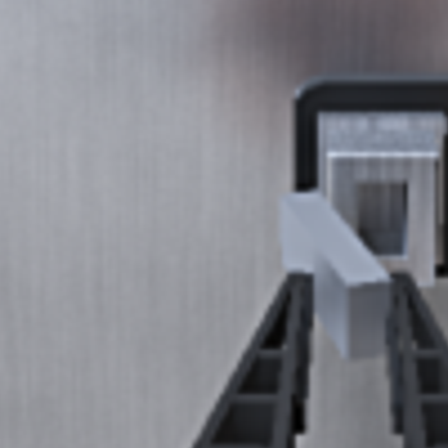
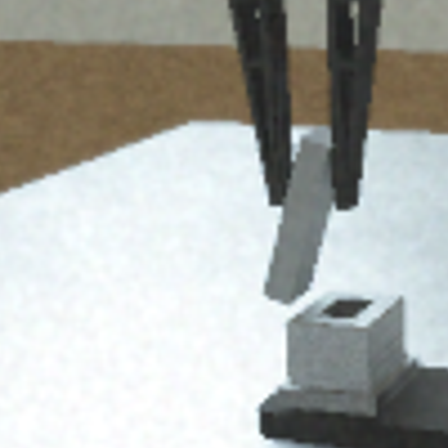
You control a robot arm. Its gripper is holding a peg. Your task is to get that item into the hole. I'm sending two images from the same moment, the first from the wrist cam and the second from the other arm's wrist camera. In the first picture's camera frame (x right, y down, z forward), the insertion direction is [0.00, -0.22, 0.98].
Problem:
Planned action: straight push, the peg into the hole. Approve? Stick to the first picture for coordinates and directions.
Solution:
No. Swing the peg's rear end 17° left, pivoting on its tip. Shift the peg 12.8 mm right. Then push it straight in.
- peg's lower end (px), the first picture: (299, 226)
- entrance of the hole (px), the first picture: (382, 221)
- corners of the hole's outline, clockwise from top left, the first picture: (358, 182), (407, 182), (406, 258), (357, 258)
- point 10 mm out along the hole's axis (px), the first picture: (384, 244)
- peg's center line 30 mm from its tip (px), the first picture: (359, 307)
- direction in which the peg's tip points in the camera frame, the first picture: [-0.30, -0.23, 0.93]
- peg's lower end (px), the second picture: (286, 293)
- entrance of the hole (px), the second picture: (346, 307)
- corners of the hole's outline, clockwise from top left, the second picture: (316, 315), (339, 297), (375, 300), (352, 318)
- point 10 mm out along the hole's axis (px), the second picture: (344, 259)
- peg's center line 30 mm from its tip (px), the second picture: (321, 154)
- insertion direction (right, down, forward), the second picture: [0.04, 0.95, 0.31]
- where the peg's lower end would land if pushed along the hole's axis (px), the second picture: (286, 303)
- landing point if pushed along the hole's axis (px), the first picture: (300, 221)
